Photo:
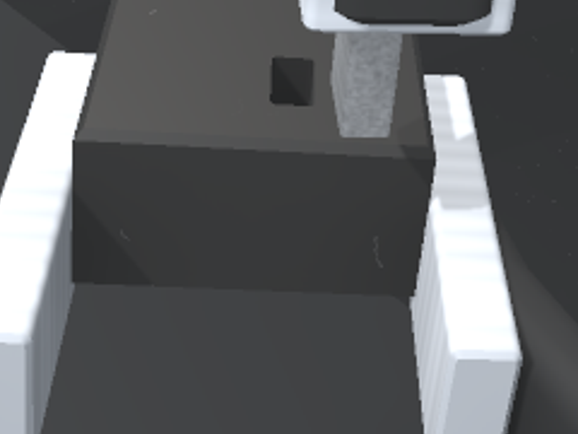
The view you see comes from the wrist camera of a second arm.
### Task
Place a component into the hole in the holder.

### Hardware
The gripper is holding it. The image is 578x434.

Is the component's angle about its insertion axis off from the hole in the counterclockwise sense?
Yes.
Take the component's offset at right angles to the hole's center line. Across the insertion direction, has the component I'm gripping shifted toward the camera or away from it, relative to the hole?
It has shifted toward the camera.
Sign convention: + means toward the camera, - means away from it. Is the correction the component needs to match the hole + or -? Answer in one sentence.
The correction is -.
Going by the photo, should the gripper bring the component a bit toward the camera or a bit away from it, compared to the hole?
A bit away from the camera, 16.6 mm.
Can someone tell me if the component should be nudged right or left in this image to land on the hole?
It should be nudged left.
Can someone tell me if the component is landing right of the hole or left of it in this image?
It's landing right of it.
